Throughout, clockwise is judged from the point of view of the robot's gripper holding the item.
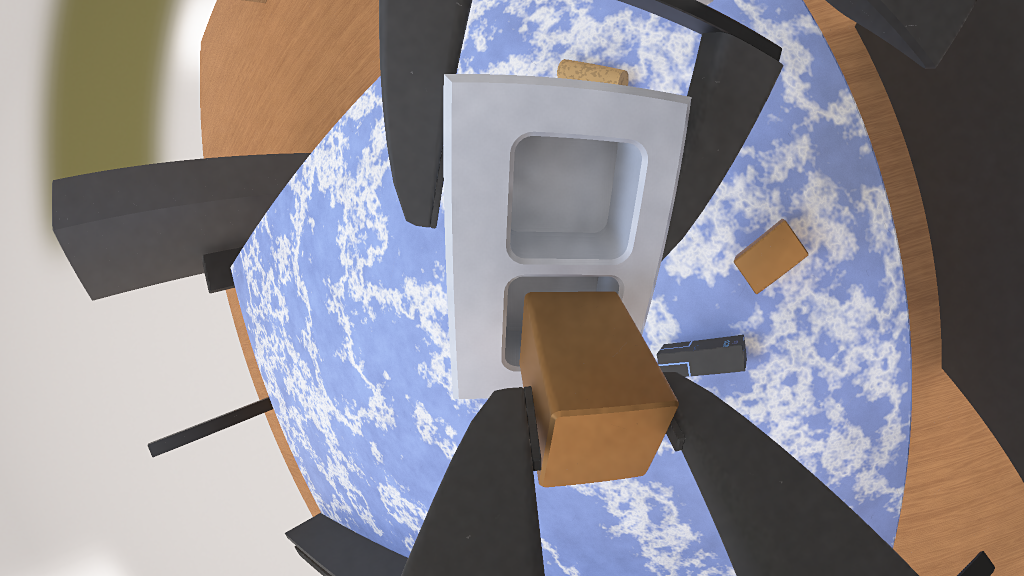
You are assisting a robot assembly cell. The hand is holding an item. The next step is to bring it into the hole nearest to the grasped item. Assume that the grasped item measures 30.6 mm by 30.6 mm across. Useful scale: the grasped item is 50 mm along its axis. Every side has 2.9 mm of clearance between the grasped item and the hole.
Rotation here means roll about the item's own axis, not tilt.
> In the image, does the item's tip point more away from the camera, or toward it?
away

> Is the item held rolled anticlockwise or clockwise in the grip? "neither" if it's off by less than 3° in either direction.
clockwise
